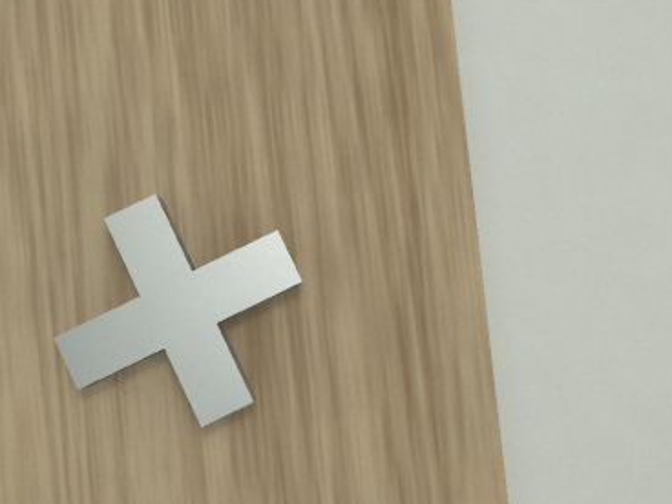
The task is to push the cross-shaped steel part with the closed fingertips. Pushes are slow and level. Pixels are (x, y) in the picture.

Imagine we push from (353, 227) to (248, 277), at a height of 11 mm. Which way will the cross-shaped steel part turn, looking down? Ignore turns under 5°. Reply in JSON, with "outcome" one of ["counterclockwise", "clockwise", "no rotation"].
{"outcome": "no rotation"}
